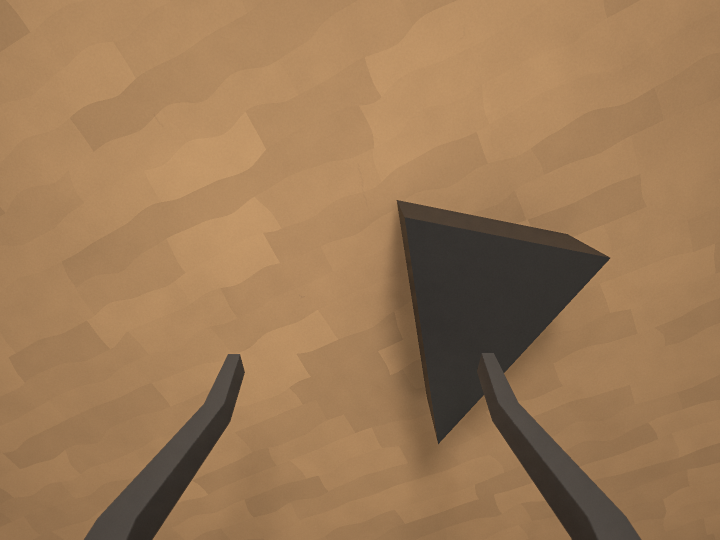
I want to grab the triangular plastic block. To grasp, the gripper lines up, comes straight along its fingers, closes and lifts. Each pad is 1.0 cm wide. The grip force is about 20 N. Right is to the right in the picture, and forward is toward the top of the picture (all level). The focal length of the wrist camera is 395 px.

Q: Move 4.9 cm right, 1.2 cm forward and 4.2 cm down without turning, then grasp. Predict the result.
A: It's held firmly, and lifts cleanly.

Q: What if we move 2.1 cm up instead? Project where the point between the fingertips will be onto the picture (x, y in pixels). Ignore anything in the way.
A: [361, 403]

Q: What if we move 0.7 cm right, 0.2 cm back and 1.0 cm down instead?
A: [378, 352]
